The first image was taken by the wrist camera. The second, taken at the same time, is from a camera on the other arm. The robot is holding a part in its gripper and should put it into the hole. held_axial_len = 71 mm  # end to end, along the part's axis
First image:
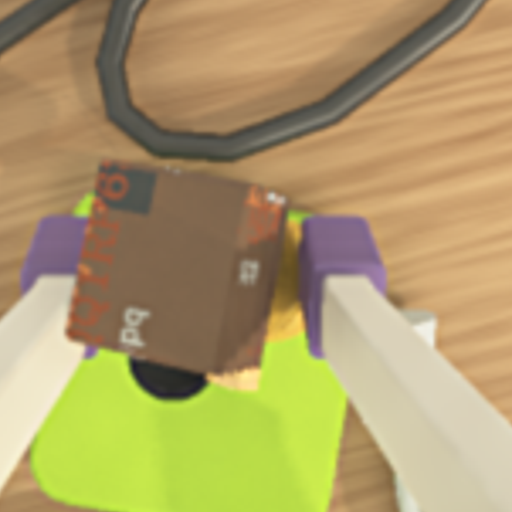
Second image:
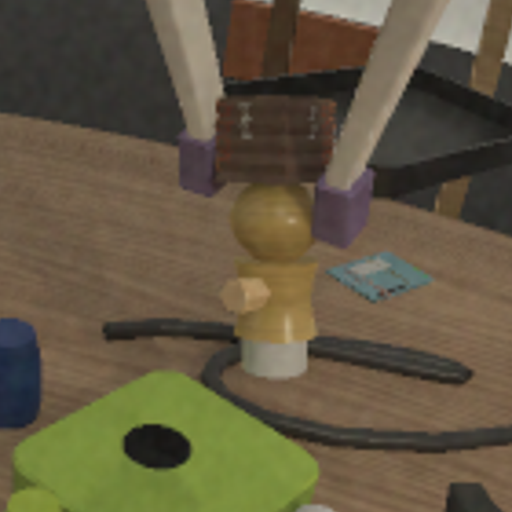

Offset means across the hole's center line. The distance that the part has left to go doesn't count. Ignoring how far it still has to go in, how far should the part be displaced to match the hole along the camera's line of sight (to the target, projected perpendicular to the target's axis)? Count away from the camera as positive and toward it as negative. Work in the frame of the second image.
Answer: -10 mm
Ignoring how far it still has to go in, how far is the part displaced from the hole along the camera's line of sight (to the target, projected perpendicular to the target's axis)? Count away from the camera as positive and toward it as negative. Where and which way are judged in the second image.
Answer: +10 mm
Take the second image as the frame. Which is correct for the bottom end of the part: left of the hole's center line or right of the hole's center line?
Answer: Right
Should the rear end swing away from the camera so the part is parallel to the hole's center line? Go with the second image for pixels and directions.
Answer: No
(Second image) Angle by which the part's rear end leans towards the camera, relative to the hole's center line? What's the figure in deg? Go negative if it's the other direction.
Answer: -18
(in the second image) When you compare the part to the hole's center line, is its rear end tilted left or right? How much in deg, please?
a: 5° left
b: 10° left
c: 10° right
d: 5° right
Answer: b
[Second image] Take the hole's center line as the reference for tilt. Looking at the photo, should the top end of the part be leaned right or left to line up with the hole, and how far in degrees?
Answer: Right, 10°
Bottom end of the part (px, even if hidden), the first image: (280,279)
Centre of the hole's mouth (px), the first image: (173,356)
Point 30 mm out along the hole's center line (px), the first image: (168,400)
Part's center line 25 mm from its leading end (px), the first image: (247,274)
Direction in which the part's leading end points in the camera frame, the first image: [0.29, 0.21, 0.93]
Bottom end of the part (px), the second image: (274,369)
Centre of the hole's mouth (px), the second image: (156,446)
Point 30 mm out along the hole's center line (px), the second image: (169,354)
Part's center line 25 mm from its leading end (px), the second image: (276,275)
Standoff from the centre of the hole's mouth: 25 mm
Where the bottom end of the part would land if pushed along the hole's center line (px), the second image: (258,441)
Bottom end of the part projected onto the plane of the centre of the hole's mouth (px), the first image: (271,257)
